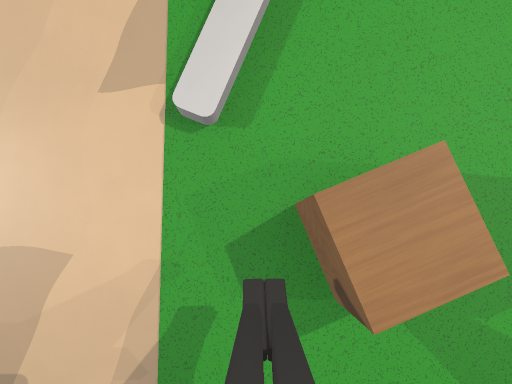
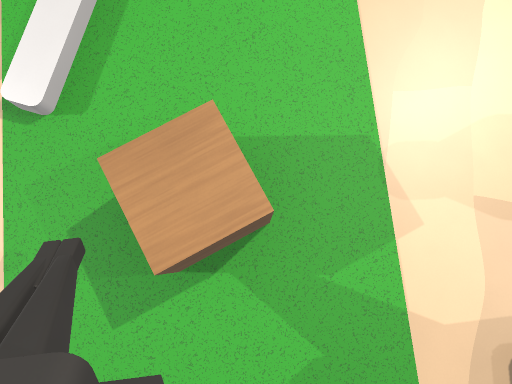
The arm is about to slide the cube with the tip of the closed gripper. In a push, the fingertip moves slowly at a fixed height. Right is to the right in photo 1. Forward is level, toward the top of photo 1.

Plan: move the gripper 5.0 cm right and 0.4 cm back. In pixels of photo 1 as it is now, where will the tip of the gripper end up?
(388, 294)

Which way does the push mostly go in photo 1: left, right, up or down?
right

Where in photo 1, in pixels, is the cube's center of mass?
(381, 232)

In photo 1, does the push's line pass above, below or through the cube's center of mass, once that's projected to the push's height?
Below it

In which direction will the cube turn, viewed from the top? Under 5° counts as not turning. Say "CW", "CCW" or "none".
CCW
